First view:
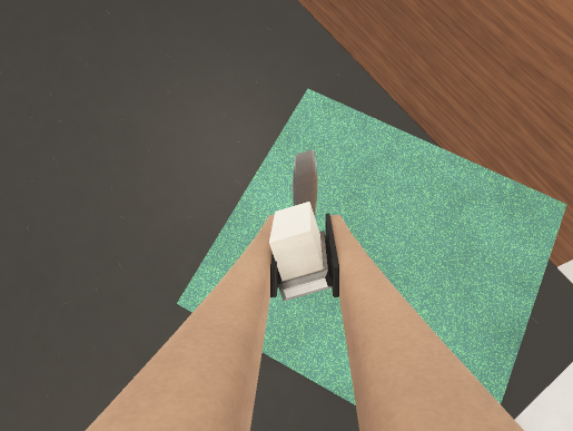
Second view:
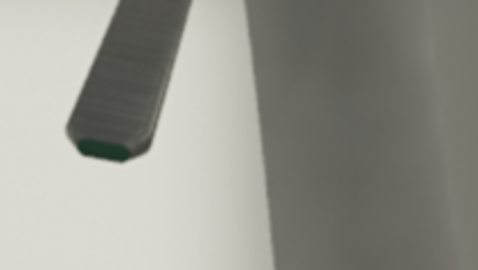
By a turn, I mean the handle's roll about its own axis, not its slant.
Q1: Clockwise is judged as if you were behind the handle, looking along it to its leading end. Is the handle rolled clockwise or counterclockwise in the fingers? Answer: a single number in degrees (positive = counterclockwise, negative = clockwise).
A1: +17
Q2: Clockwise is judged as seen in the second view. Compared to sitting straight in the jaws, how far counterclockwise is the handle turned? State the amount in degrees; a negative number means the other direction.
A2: -17
